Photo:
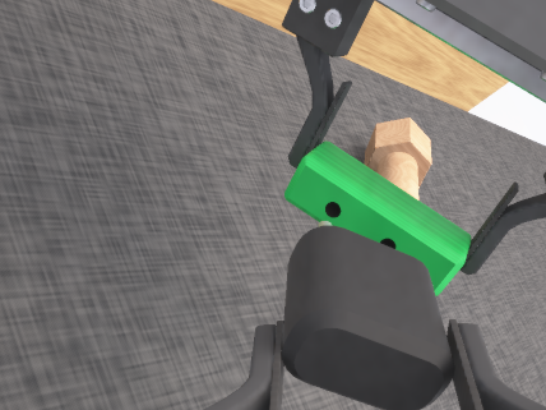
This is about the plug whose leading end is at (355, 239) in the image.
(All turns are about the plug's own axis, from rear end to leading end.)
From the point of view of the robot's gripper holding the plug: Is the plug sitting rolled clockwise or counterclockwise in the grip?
Clockwise
